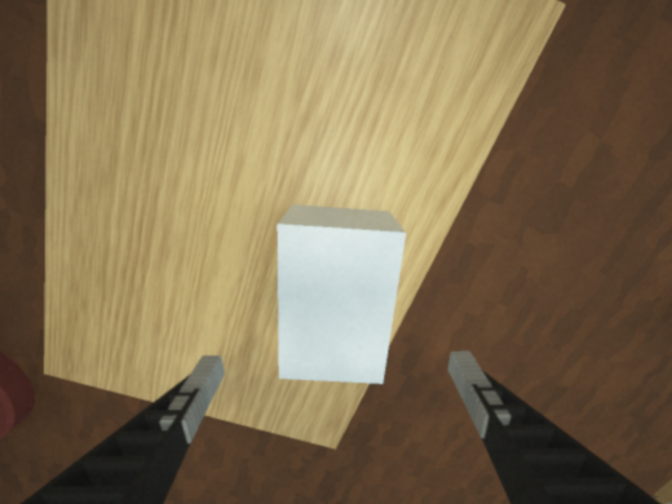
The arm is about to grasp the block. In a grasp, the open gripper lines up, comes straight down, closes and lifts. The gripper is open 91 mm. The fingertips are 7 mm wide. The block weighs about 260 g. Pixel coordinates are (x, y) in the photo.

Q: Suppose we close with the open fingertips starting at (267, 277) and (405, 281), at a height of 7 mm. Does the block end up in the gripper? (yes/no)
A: yes
